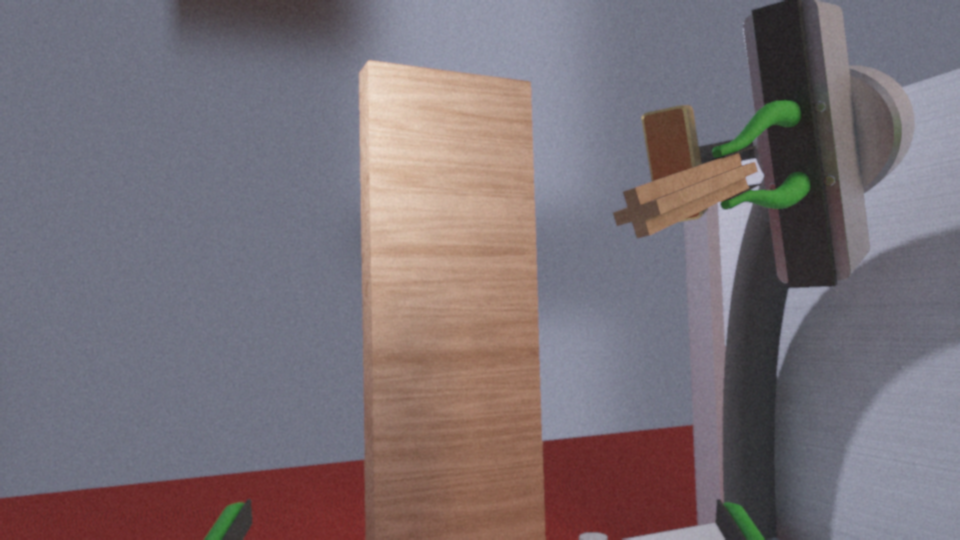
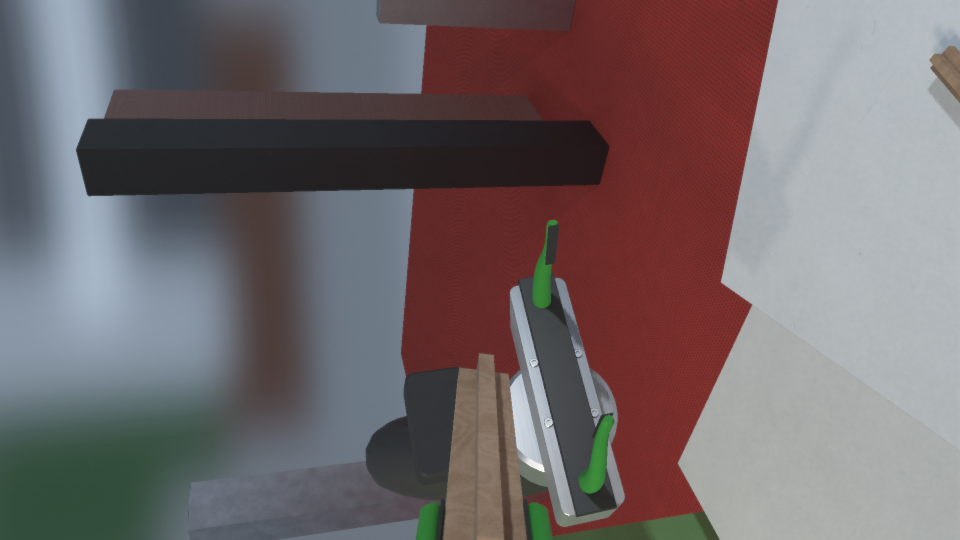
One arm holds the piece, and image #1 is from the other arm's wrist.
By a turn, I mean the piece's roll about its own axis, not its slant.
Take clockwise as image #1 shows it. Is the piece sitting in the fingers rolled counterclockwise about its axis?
Yes
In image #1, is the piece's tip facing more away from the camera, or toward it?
Toward
